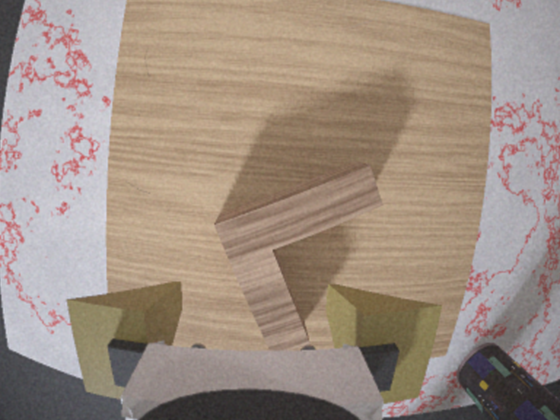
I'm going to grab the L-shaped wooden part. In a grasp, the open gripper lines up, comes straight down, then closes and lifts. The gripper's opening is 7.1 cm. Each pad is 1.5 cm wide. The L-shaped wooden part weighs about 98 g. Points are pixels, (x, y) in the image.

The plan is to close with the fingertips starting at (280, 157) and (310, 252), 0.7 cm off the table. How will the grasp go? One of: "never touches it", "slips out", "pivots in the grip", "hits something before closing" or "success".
success
